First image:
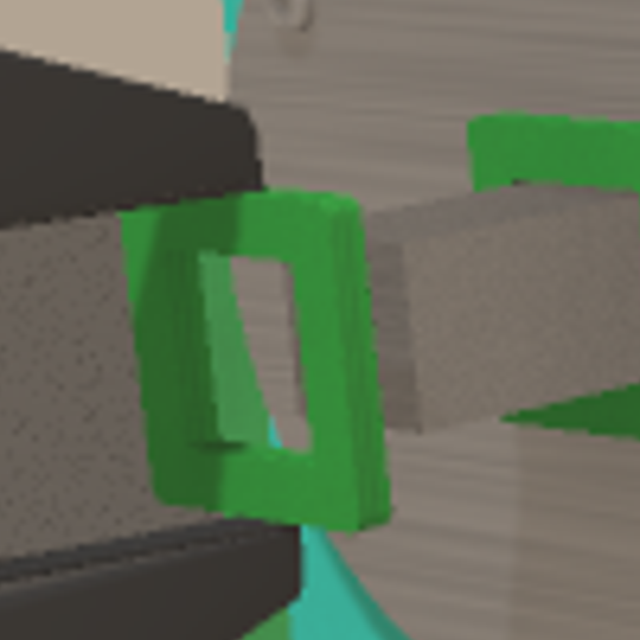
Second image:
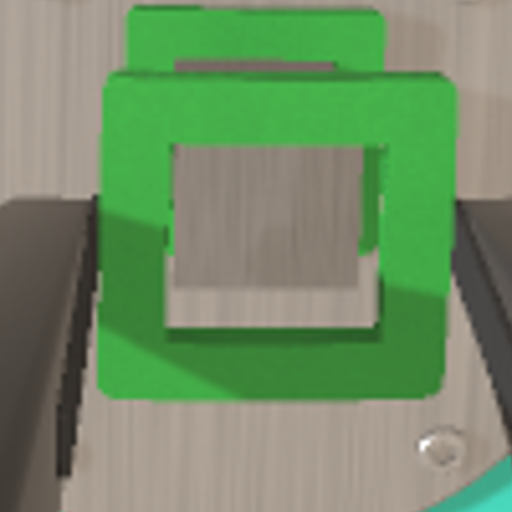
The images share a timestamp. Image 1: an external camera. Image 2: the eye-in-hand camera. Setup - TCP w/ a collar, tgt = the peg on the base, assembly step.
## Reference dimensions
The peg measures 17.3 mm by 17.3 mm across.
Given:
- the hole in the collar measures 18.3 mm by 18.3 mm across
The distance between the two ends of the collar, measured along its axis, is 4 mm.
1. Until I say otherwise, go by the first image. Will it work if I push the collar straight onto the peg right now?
Yes. It's lined up and straight, so slide it straight on.
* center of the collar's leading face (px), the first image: (272, 348)
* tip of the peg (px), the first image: (350, 332)
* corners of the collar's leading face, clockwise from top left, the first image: (151, 174), (362, 195), (396, 526), (188, 494)
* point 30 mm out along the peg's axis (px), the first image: (86, 389)
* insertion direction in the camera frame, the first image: [0.66, -0.28, 0.70]
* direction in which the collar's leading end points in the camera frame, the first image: [0.66, -0.28, 0.70]
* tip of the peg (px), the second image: (268, 205)
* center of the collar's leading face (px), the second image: (274, 233)
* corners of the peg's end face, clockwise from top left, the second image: (176, 116), (364, 117), (357, 288), (172, 288)
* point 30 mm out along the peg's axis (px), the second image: (292, 317)
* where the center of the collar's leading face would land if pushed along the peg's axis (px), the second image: (268, 205)
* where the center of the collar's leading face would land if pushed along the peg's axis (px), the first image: (350, 332)
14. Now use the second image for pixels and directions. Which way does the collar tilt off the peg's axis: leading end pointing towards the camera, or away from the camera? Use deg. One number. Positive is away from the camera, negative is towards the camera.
0.0
